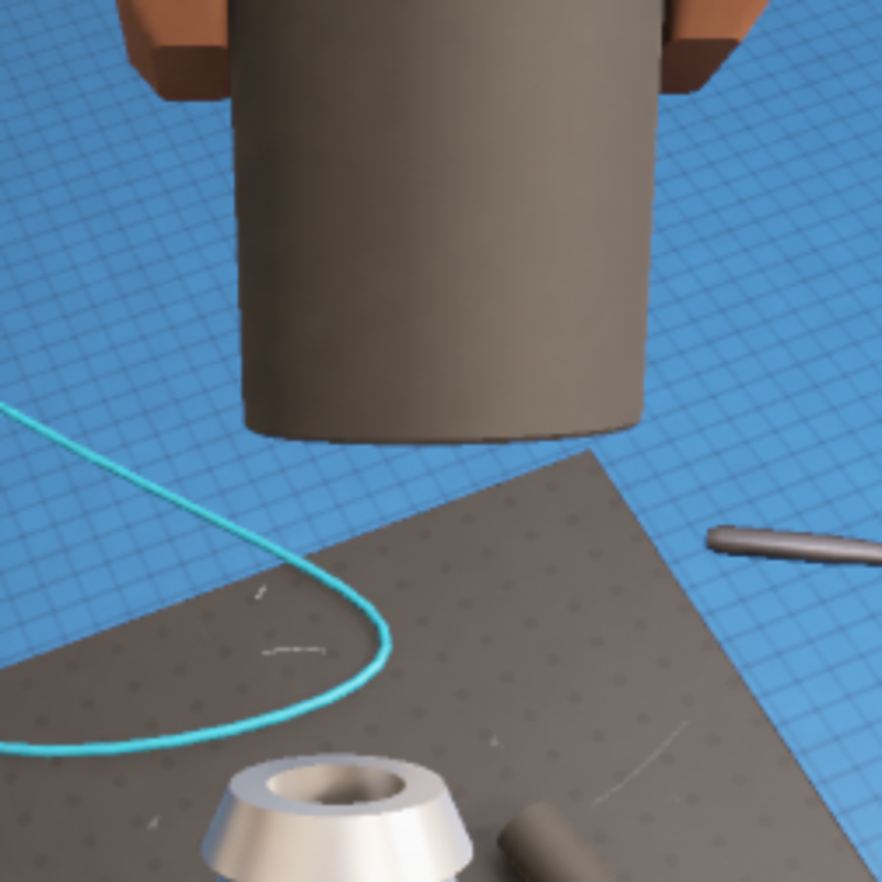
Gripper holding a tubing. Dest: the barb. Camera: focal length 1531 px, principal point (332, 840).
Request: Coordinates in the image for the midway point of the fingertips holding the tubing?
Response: (440, 71)

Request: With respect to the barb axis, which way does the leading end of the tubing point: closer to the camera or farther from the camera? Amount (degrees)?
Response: farther, 1°

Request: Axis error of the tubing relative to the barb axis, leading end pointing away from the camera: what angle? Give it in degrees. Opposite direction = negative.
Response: 1

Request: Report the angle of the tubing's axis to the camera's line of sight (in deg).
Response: 85°

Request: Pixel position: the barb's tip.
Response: (337, 783)

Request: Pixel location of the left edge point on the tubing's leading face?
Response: (244, 428)

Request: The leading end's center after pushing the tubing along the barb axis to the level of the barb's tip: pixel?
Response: (431, 789)

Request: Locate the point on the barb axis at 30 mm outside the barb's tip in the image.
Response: (339, 176)

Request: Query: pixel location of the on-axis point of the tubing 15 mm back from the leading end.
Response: (442, 86)

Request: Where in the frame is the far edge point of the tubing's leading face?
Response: (435, 408)

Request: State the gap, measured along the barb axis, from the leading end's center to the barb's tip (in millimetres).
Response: 18.7 mm

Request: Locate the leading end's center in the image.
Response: (441, 425)

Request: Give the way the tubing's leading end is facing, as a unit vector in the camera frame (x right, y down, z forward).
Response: [0.02, 0.94, 0.35]
